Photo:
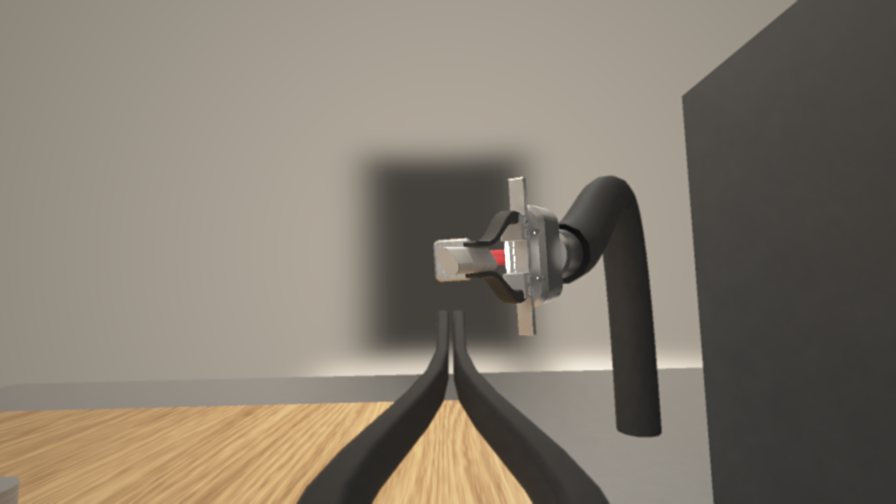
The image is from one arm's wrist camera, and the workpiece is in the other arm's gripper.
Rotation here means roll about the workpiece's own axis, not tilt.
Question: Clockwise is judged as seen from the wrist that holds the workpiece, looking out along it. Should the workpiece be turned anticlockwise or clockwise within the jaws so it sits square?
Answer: Anticlockwise
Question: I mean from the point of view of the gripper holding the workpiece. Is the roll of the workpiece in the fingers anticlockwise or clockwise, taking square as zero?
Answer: Clockwise
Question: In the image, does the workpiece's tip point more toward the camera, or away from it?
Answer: Toward
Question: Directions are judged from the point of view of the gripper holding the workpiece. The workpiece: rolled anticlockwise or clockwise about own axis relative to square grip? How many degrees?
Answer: 32 degrees clockwise
